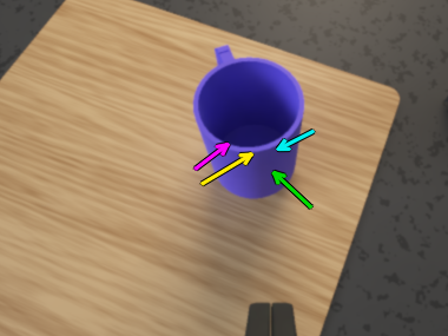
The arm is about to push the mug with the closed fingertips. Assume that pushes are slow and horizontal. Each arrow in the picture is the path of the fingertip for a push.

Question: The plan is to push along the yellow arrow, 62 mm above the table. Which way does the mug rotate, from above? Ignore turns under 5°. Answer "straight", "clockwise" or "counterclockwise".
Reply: counterclockwise
